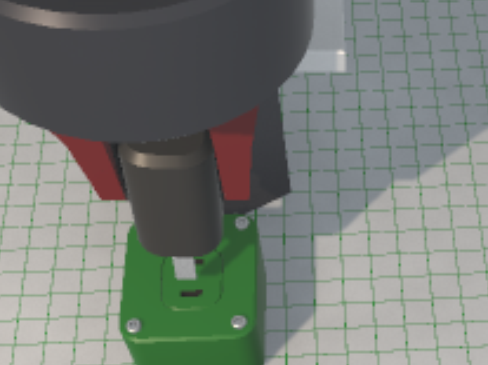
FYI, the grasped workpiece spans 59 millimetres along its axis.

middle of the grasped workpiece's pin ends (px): (187, 262)
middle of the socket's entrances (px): (192, 277)
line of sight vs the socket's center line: 39°
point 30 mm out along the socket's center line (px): (173, 217)
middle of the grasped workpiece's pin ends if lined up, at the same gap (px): (187, 264)
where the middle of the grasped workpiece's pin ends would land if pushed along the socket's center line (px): (191, 275)
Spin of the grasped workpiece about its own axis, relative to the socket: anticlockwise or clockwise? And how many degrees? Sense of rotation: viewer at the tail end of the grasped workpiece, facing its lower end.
0°
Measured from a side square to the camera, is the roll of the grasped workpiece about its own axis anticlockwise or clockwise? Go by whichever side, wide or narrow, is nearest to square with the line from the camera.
clockwise
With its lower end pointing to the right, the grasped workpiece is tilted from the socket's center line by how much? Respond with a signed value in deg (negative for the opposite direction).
-5
